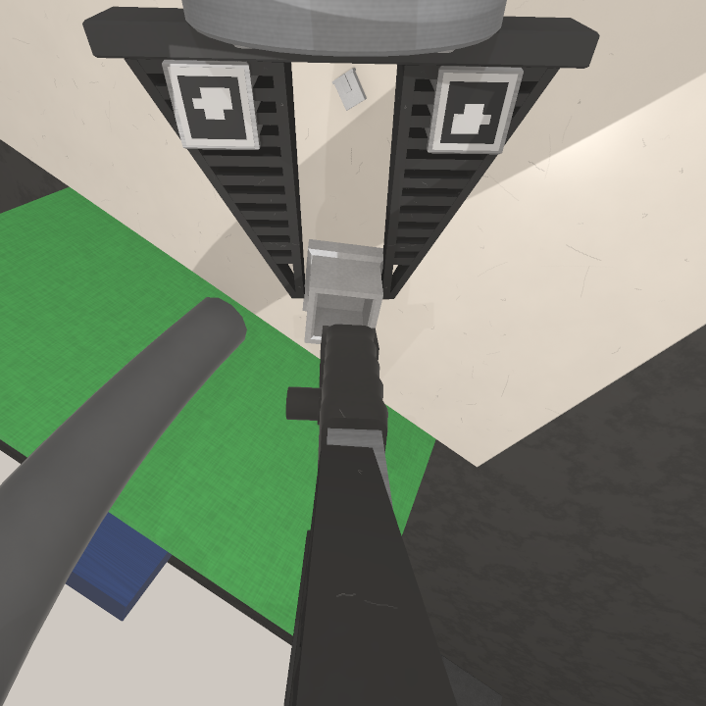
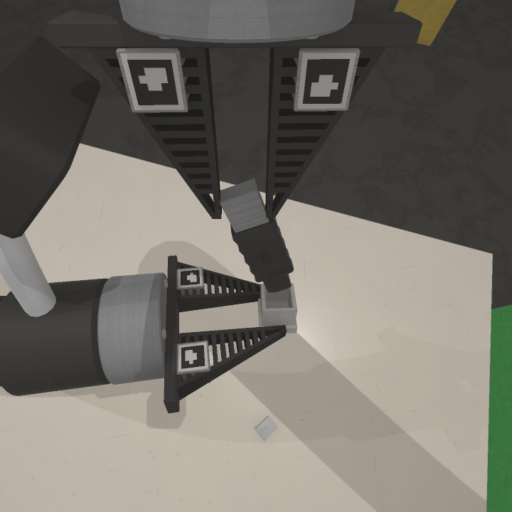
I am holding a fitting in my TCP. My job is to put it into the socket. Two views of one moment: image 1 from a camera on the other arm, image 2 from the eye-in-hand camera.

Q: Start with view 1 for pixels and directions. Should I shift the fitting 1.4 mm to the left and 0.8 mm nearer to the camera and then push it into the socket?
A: Not yet. Swing the fitting's back end 19° further from the camera, pivoting on its tip. Turn it 4° clockwise, as seen from its back end. Then make that move, and guide it straight in.

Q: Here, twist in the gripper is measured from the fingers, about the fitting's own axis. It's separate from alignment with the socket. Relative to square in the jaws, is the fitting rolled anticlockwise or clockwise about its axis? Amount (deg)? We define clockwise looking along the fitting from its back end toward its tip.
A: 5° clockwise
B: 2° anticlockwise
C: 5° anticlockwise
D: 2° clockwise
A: C

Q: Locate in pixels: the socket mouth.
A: (342, 320)

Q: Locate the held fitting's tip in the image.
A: (347, 343)

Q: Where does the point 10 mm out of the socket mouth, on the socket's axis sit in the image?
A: (342, 343)

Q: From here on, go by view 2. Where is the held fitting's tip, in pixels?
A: (280, 285)

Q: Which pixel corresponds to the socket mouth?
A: (278, 296)

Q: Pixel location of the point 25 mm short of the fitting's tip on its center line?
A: (268, 258)

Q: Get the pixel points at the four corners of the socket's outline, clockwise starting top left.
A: (265, 286), (289, 286), (292, 306), (266, 307)

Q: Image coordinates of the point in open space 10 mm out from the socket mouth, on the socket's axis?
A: (279, 285)

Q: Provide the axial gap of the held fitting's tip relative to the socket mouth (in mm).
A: 8.9 mm

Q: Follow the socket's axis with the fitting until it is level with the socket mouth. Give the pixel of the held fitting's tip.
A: (279, 294)

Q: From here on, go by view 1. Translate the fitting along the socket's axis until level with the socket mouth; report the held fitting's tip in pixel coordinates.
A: (346, 322)
